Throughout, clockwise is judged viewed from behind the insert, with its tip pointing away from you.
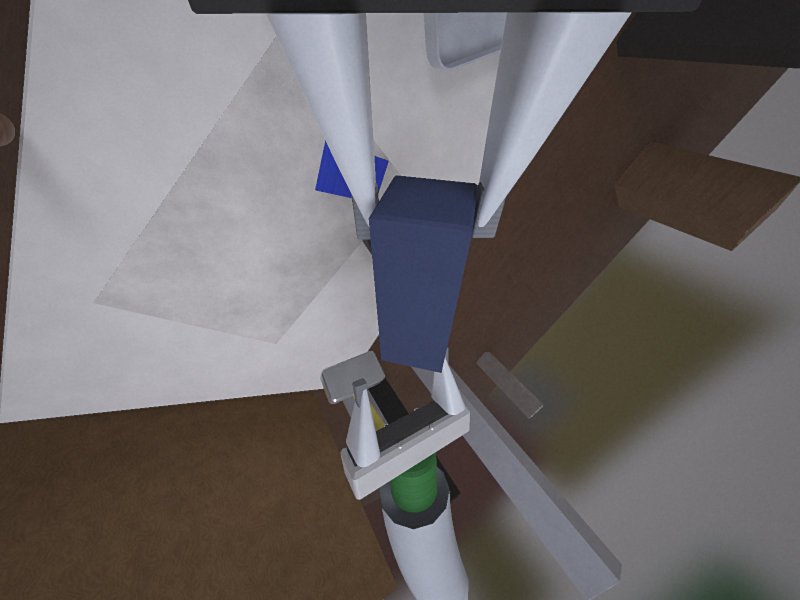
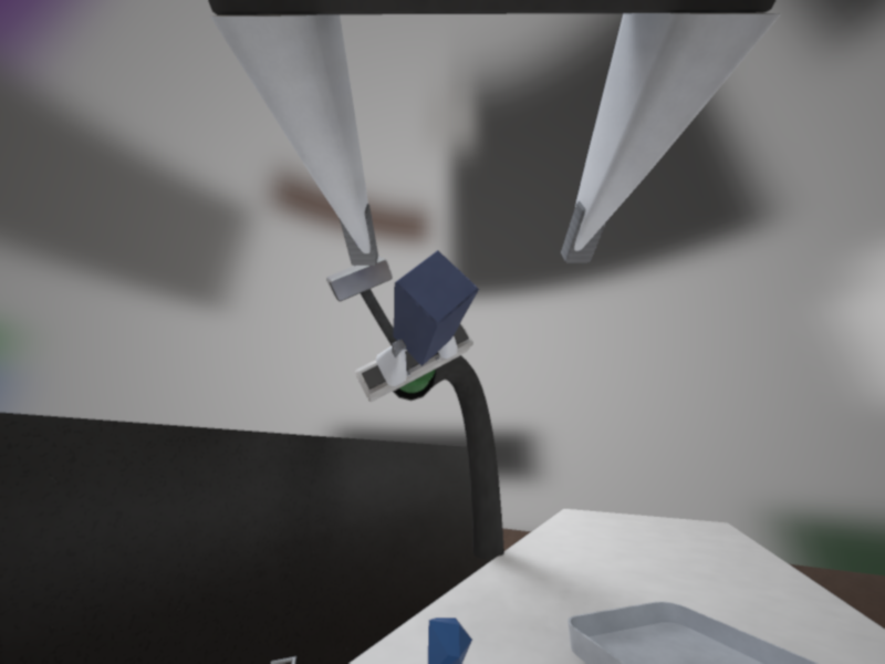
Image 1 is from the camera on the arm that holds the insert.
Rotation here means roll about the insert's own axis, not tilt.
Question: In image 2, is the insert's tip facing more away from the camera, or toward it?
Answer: Toward
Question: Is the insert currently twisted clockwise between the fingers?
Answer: Yes
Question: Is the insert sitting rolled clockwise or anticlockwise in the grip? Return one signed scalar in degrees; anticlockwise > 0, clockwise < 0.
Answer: -15
